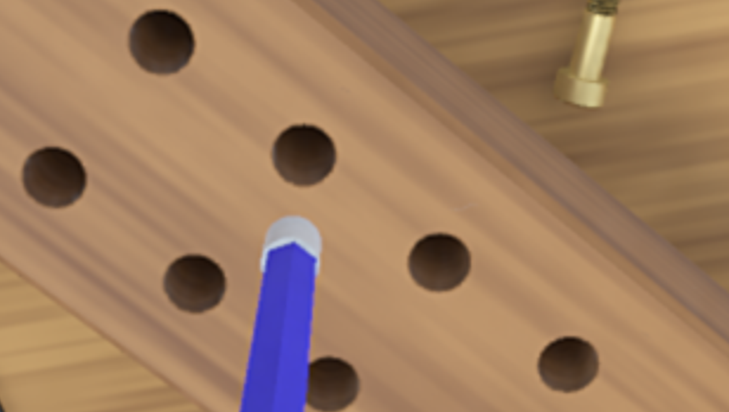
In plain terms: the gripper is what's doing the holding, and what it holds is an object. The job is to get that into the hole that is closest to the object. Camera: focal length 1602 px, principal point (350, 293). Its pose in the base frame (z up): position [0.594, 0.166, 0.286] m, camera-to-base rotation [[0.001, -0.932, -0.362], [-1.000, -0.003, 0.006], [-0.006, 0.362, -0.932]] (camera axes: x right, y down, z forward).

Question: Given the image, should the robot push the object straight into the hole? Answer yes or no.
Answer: Yes. It's lined up and straight, so push it straight in.

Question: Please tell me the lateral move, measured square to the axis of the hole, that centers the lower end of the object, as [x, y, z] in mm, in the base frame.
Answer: [-0.5, 0.0, 0.0]

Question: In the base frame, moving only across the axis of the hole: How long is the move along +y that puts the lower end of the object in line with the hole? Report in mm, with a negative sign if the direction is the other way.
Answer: 0

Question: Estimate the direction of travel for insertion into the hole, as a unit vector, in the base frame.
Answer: [0.00, 0.00, -1.00]
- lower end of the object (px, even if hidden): (293, 240)
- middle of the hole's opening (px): (304, 155)
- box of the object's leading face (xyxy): [273, 221, 313, 258]
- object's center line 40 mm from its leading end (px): (277, 362)
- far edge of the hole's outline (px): (300, 186)
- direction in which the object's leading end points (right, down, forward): [0.01, -0.36, 0.93]
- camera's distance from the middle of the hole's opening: 25.0 cm
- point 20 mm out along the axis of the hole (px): (299, 194)
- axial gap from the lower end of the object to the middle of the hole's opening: 41 mm
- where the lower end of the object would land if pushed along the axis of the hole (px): (303, 152)
